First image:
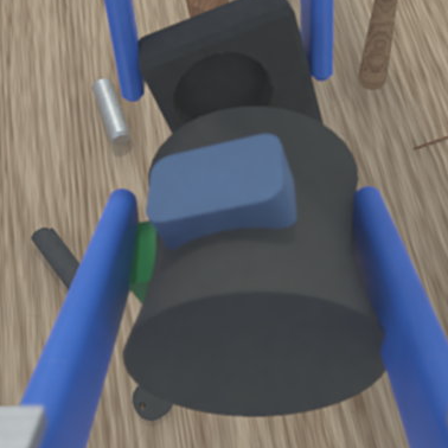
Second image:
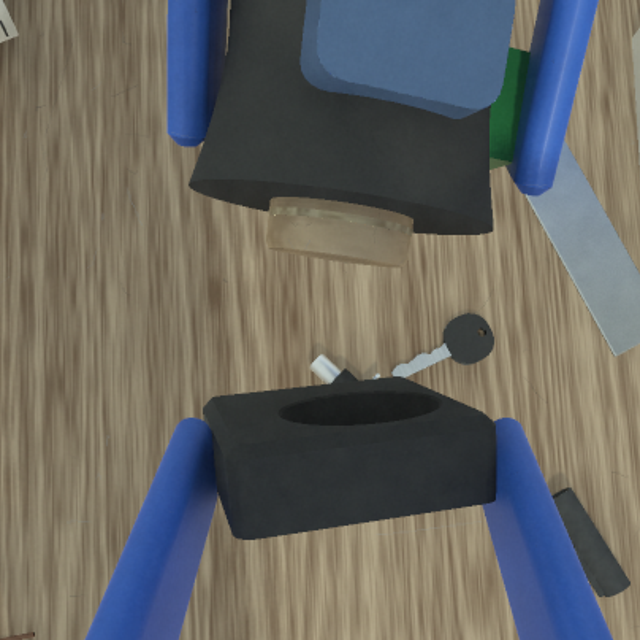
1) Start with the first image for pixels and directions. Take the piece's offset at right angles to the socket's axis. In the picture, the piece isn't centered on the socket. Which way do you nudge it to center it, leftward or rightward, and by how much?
Leftward, 1.7 mm
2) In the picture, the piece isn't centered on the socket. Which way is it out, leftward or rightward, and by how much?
Rightward, 1.7 mm
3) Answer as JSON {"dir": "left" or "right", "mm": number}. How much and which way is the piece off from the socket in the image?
{"dir": "right", "mm": 1.7}
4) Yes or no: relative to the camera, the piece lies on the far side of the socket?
Yes
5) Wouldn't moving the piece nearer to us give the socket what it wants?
Yes
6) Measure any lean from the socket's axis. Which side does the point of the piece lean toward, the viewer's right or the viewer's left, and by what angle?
The viewer's right, 12°
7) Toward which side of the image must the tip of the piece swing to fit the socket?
Left
